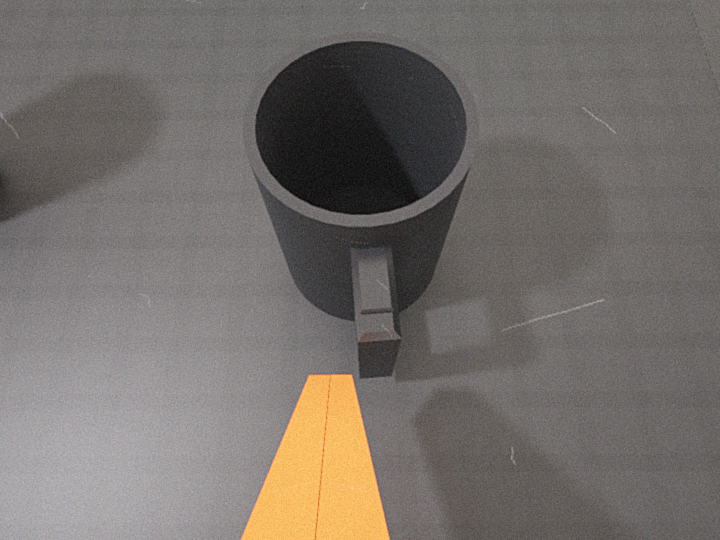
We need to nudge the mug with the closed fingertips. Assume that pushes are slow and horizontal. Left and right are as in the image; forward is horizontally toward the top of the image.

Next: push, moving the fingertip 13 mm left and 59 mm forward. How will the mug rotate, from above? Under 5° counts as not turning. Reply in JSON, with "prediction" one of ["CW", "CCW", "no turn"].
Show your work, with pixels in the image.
The push goes from (331, 393) to (299, 221).
In the image, it goes mostly up.
The center of mass is at (363, 221). Projected to the push's height, it's at (363, 203).
The push's line passes left of the center of mass.
Pushing up, left of the center of mass, turns it clockwise.
Answer: {"prediction": "CW"}

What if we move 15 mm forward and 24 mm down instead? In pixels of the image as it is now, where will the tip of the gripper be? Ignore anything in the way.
(336, 360)

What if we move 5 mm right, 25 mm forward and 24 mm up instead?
(346, 290)

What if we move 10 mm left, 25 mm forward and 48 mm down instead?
(316, 349)

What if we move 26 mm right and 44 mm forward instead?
(412, 259)
